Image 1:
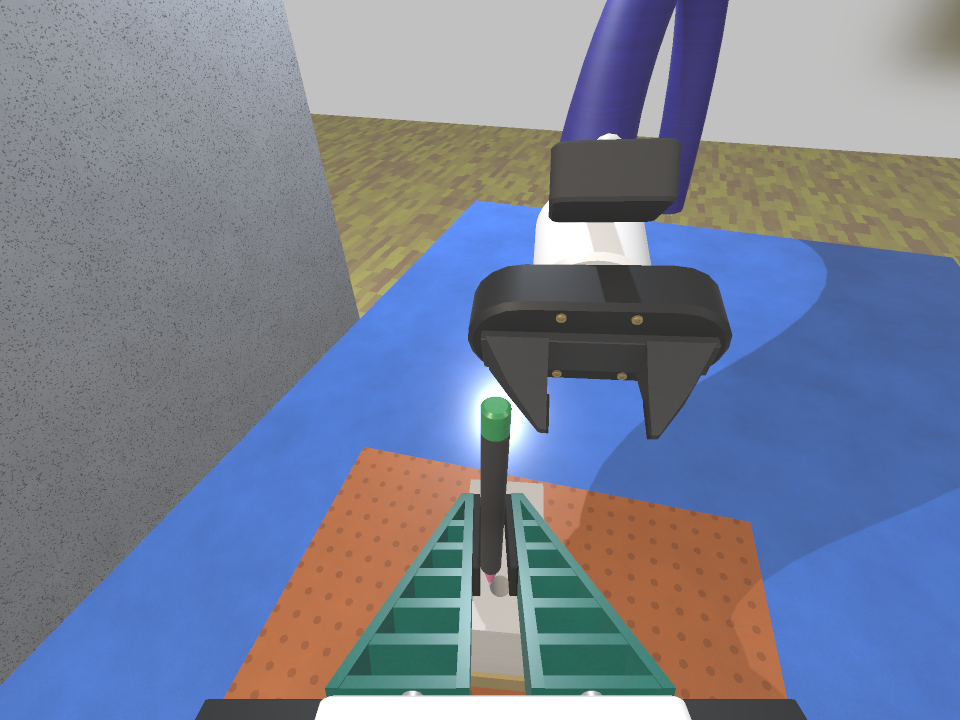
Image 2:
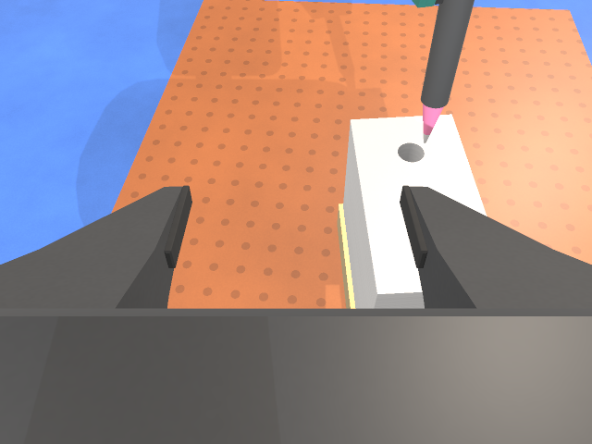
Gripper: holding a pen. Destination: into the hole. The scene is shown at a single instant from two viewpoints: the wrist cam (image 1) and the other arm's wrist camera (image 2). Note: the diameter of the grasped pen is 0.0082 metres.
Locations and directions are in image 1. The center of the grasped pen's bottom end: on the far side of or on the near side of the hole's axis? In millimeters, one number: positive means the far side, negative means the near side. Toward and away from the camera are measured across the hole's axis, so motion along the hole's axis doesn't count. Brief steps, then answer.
Image 1: leading end at (490, 583), hole at (500, 586)
Image 2: leading end at (424, 142), hole at (410, 152)
Let g be the gap along the axis, d the offset away from image 1's camera, and s the offset to the right in image 1
s ≈ -4.2 mm
In image 1 it looks 0.7 mm out along the axis: 0.39 g + 0.92 d + 0.02 s = 0.7
In image 2 it looks 4.1 mm out along the axis: 0.71 g - 0.64 d - 0.29 s = 4.1
Solving: g = 3.5 mm, d = -0.6 mm
=> -0.6

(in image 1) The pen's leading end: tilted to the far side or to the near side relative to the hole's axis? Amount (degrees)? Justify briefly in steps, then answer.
Leading end at (490, 583)
50 mm back along its center line: (492, 521)
If it were straight, that would be at (488, 519)
The difference has a component of 2.0 px to the near side
At about 2.67 px/mm, that's 2.0 / 2.67 = 0.7 mm
Its tail end leans asin(0.7 / 50) = 1° that way, so its leading end points to the far side
=> 1 deg to the far side

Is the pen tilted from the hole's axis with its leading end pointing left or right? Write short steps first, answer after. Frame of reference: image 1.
Leading end at (490, 583)
50 mm back along its center line: (492, 521)
If it were straight, that would be at (488, 519)
The difference has a component of 4.0 px right
At about 2.92 px/mm, that's 4.0 / 2.92 = 1.4 mm
Its tail end leans asin(1.4 / 50) = 2° that way, so its leading end points left
=> Left
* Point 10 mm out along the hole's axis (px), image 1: (500, 575)
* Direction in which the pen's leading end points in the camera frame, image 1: [0.00, 0.75, 0.66]
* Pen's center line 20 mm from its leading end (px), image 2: (435, 93)
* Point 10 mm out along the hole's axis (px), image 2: (416, 130)
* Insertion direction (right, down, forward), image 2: [0.03, 0.58, 0.82]
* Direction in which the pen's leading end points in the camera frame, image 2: [0.06, 0.59, 0.81]
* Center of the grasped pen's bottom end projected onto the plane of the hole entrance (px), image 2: (422, 149)
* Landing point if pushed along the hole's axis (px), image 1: (490, 587)
